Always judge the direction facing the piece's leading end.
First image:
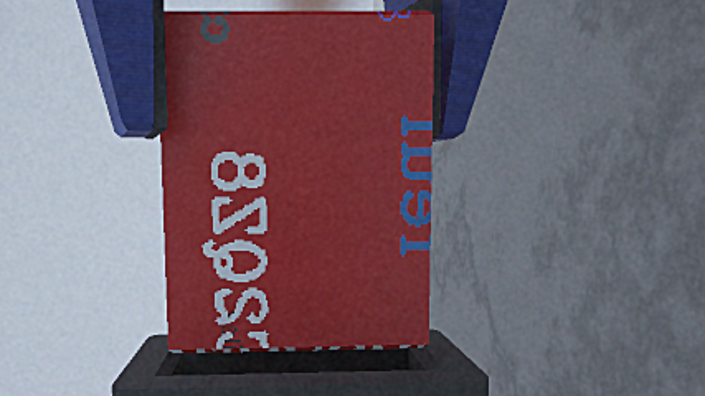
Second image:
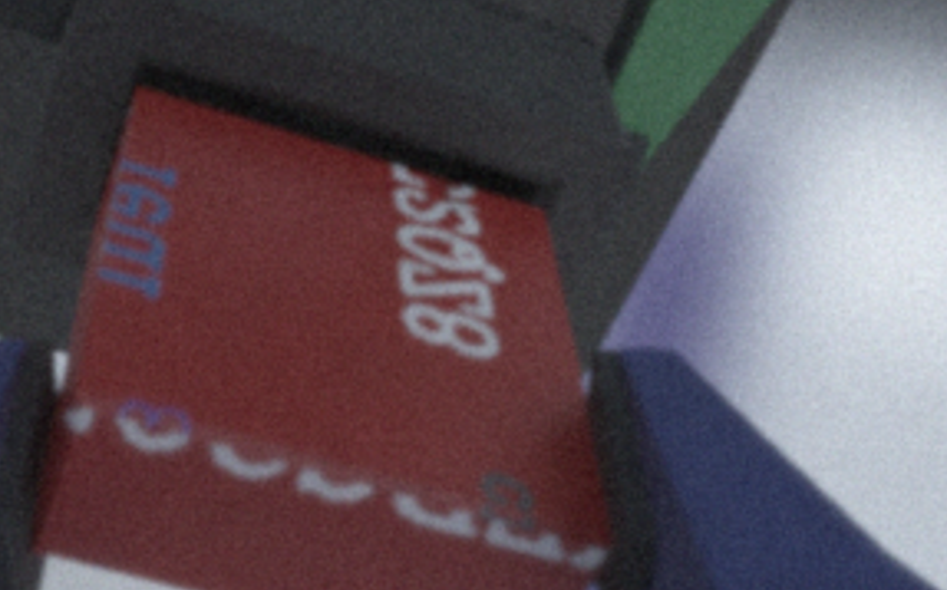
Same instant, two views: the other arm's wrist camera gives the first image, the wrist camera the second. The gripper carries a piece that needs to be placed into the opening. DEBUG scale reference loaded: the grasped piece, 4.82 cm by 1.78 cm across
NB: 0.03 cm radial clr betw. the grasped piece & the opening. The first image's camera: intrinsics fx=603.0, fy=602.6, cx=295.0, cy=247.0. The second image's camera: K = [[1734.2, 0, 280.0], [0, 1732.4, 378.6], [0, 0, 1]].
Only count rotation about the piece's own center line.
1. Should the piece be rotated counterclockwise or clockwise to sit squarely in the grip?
Clockwise
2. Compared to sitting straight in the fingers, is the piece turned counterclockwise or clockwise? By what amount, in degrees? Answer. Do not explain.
Counterclockwise, 18°
